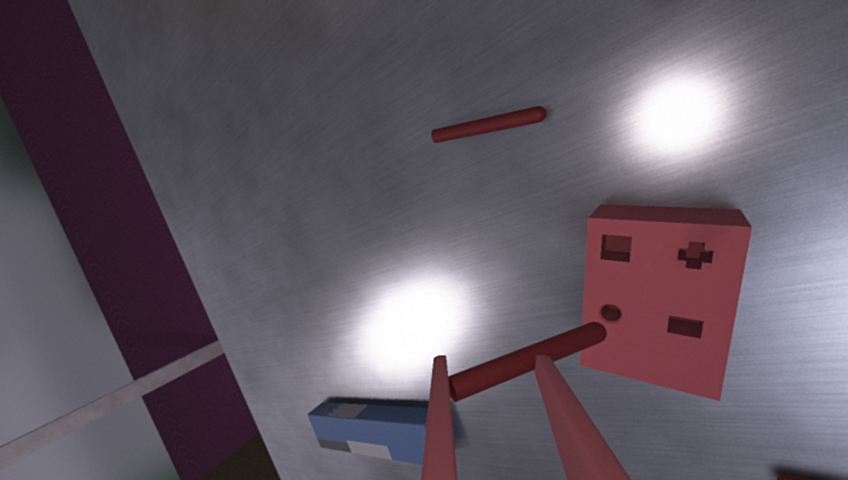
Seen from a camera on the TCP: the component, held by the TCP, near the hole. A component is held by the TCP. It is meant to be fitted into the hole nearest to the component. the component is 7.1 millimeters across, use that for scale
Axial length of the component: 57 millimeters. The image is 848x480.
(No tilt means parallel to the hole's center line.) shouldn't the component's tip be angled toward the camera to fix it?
no
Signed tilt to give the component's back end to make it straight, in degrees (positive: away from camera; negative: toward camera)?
-10°
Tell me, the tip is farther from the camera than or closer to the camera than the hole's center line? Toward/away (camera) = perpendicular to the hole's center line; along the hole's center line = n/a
Closer
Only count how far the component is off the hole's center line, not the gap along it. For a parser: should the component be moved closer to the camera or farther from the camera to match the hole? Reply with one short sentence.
It should be moved farther from the camera.
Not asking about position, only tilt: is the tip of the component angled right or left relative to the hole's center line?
Right
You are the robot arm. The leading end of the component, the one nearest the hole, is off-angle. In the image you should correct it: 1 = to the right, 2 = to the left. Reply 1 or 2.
2
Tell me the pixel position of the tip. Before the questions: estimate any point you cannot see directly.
(602, 329)
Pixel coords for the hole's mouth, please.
(610, 313)
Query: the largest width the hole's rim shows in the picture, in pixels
21 px
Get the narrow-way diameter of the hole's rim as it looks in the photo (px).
17 px
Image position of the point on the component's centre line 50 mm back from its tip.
(473, 380)
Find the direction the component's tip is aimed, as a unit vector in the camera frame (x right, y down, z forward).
[0.91, -0.21, 0.36]
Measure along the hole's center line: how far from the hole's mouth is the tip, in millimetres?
25 mm
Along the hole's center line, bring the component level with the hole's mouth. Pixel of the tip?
(613, 300)
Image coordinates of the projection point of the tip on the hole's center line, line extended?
(600, 344)
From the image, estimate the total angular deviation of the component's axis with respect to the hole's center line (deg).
34°
